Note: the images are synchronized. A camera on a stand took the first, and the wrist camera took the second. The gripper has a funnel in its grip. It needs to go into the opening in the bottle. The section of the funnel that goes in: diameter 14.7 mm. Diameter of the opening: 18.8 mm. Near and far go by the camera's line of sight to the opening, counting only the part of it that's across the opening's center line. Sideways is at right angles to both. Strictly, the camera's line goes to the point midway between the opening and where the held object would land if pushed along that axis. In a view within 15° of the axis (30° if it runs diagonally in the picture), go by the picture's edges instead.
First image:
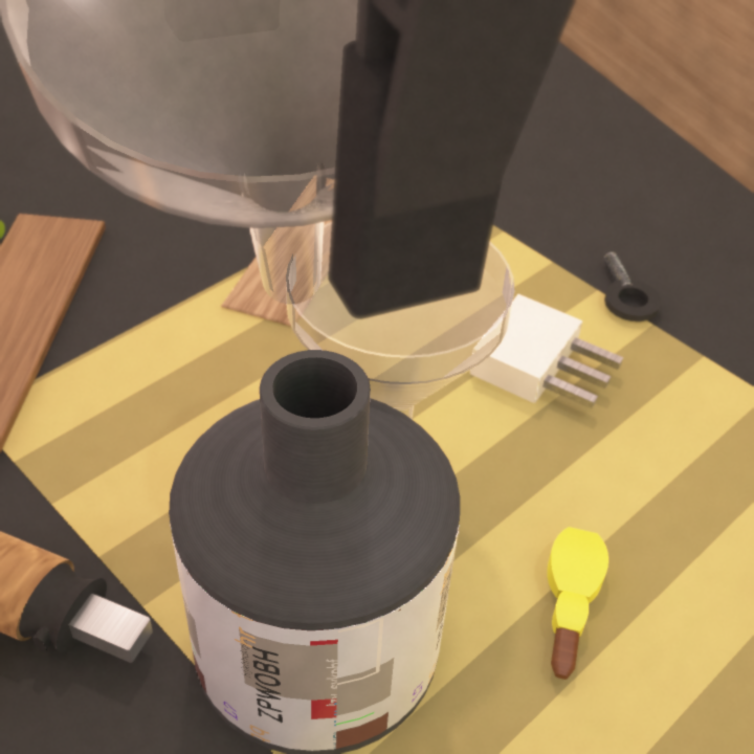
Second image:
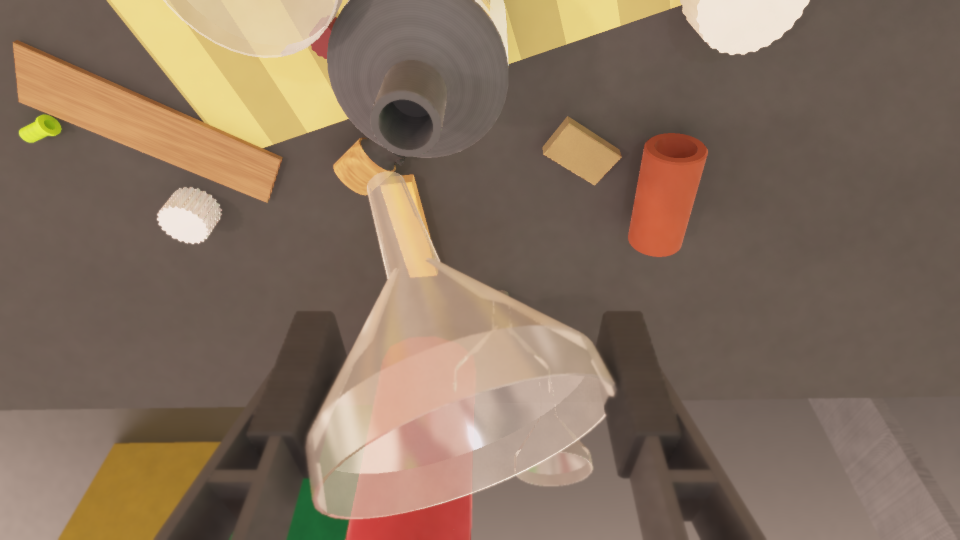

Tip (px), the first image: (291, 277)
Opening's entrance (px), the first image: (315, 386)
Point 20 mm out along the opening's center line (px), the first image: (314, 320)
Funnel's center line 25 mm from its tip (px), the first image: (285, 212)
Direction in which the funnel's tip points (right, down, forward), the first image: [-0.04, 0.38, 0.93]
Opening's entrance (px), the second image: (405, 125)
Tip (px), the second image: (386, 186)
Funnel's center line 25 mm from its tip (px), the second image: (406, 246)
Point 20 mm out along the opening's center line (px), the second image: (397, 156)
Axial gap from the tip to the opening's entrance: 30.8 mm
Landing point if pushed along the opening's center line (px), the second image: (400, 136)
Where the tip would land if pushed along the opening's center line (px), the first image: (294, 384)
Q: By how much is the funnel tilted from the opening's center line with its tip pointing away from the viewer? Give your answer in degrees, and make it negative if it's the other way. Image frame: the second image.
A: -1
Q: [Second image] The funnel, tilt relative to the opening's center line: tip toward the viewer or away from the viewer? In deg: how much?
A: 1 degree toward
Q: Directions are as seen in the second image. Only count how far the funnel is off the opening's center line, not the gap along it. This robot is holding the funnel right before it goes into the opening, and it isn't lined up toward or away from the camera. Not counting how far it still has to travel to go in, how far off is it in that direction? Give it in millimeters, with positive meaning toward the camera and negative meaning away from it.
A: -4.5 mm
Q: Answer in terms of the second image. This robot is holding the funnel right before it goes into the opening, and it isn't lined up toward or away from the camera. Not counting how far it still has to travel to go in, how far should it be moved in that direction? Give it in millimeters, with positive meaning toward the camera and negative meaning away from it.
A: +4.5 mm
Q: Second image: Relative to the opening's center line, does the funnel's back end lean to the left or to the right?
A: Right
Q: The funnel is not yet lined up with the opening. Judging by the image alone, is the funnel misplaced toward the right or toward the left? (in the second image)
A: Toward the left
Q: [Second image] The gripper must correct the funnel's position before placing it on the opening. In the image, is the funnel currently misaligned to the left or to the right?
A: To the left
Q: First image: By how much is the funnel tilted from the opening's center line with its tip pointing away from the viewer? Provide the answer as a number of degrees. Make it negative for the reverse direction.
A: +22
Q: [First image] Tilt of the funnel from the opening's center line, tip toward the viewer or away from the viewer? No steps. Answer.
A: Away
